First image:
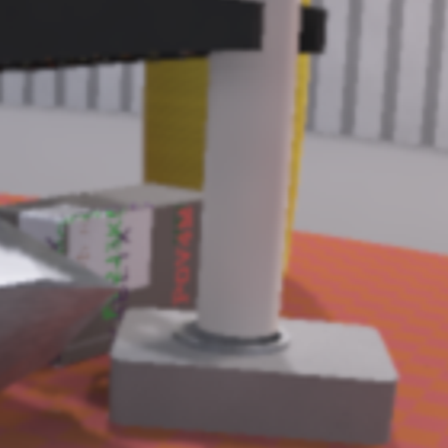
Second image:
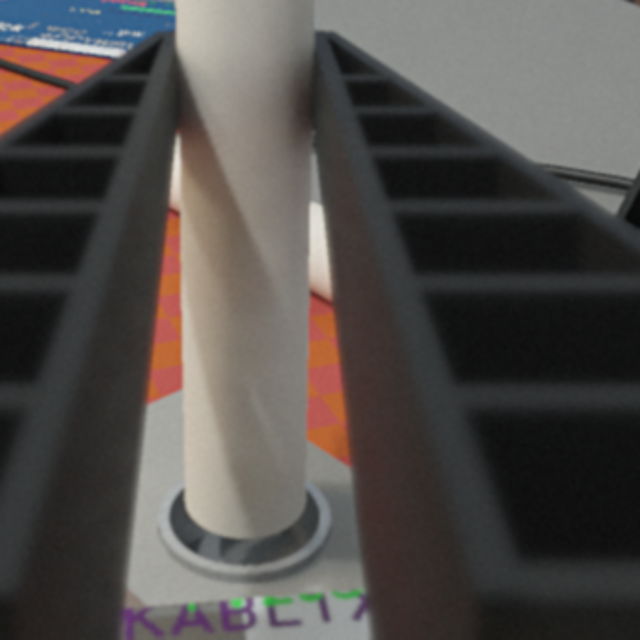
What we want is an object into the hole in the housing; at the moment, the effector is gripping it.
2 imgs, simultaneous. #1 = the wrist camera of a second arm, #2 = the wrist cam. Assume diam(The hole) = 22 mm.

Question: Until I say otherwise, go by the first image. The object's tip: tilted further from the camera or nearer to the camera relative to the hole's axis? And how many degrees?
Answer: nearer, 0.1°

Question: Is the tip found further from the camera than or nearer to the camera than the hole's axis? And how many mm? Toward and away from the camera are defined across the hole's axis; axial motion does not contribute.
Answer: nearer, 1.0 mm

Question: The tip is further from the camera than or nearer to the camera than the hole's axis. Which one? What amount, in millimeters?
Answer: nearer, 1.0 mm
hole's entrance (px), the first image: x=231, y=331
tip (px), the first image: x=236, y=325
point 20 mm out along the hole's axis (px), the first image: x=238, y=240
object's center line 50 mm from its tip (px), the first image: x=251, y=90
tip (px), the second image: x=245, y=498
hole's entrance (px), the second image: x=244, y=514
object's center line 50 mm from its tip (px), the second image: x=245, y=180
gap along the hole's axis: 1.7 mm
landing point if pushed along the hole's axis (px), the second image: x=245, y=507
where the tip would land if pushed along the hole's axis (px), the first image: x=236, y=333

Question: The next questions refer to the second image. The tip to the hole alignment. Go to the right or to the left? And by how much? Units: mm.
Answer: left, 0.2 mm

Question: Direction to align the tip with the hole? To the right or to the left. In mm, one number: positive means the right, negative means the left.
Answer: -0.2
